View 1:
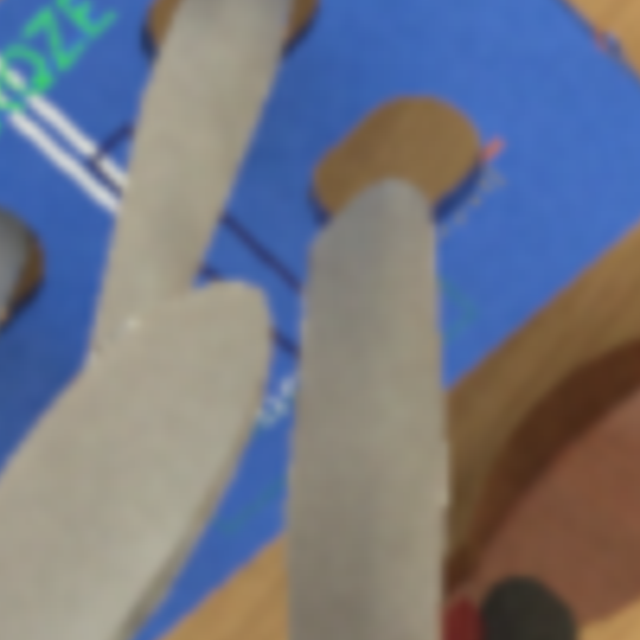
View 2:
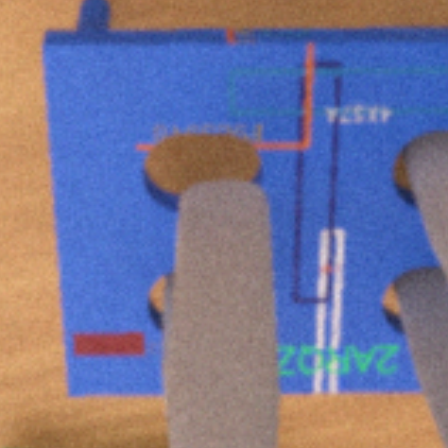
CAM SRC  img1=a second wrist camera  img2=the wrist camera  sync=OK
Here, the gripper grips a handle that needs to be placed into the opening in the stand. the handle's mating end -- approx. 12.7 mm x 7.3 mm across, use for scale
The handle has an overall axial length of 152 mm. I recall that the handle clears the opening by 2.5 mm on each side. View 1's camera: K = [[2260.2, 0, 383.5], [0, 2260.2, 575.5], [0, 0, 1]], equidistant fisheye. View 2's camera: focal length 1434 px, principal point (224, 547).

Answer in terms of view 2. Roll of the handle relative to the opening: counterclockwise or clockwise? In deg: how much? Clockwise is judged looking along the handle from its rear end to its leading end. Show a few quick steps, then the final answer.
Across its leading end, its midline runs from (197, 196) to (250, 194)
Matched to the opening, that would run from (197, 195) to (250, 195)
So it's rolled about 2° counterclockwise
Answer: 2 degrees counterclockwise

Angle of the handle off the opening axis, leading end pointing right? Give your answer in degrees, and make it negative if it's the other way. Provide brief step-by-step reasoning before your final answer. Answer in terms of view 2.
Leading end at (223, 195)
50 mm back along its center line: (223, 370)
If it were straight, that would be at (234, 370)
The difference has a component of 10.5 px left
At about 8.66 px/mm, that's 10.5 / 8.66 = 1.2 mm
Its rear end leans asin(1.2 / 50) = 1° that way, so its leading end points right
Answer: 1

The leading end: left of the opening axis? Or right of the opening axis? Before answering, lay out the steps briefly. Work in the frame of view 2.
Leading end at (223, 195), opening at (202, 173)
Gap along the axis ≈ 7.5 mm
Pushed straight in, it lands at (222, 174)
Its miss has a component of 19.5 px right
Scale that way ≈ 6.78 px/mm
Offset = 19.5 / 6.78 = 2.9 mm
Answer: right

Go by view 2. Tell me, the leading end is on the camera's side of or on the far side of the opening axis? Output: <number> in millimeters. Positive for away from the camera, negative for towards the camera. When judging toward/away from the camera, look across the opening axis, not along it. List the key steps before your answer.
View 2: leading end at (223, 195), opening at (202, 173)
View 1: leading end at (370, 225), opening at (395, 177)
Let g be the gap along the axis, d the offset away from view 2's camera, and s the offset to the right in view 2
s ≈ 2.9 mm
In view 2 it looks 3.0 mm out along the axis: 0.38 g + 0.92 d - 0.02 s = 3.0
In view 1 it looks 4.4 mm out along the axis: 0.33 g - 0.62 d + 0.71 s = 4.4
Solving: g = 7.5 mm, d = 0.2 mm
Answer: 0.2
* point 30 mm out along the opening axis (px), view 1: (390, 300)
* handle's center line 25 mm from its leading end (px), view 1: (368, 329)
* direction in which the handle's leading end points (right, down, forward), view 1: [0.00, -0.48, 0.88]
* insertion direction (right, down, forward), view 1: [0.02, -0.49, 0.87]
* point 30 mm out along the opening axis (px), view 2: (205, 264)
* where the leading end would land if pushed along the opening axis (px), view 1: (372, 196)
